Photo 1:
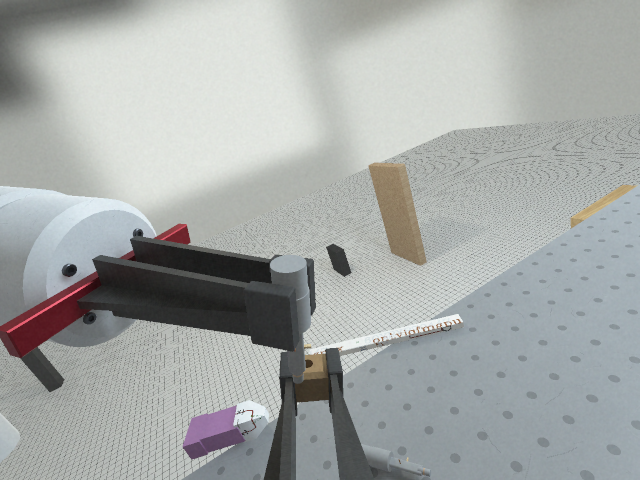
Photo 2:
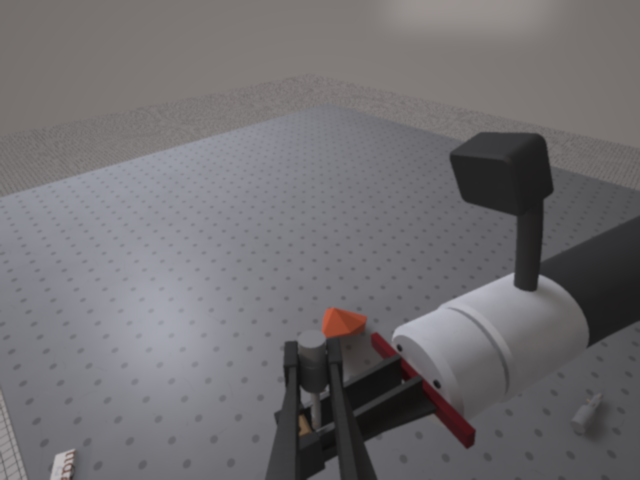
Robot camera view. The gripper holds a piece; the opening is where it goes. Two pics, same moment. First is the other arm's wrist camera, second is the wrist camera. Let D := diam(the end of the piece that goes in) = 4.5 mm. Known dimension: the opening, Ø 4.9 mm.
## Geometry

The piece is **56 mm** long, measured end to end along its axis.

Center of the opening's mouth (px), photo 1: [307, 363]
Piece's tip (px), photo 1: [298, 379]
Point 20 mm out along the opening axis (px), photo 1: [305, 328]
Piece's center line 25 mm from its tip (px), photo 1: [294, 333]
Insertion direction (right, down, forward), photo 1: [0.03, 0.90, 0.43]
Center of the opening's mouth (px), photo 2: [296, 429]
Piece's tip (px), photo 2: [316, 426]
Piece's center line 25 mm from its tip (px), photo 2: [314, 390]
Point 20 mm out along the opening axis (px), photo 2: [294, 401]
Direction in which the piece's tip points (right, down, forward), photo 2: [0.04, 0.93, 0.37]
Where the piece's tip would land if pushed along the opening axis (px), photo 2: [317, 428]
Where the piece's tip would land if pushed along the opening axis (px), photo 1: [298, 382]
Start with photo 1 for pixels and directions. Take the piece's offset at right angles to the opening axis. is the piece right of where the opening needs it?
no
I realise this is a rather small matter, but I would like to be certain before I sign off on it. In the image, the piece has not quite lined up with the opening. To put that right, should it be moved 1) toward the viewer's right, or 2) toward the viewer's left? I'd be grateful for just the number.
1
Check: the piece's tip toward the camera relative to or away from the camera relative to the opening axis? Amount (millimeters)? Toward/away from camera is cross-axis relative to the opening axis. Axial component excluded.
Toward, 9.6 mm
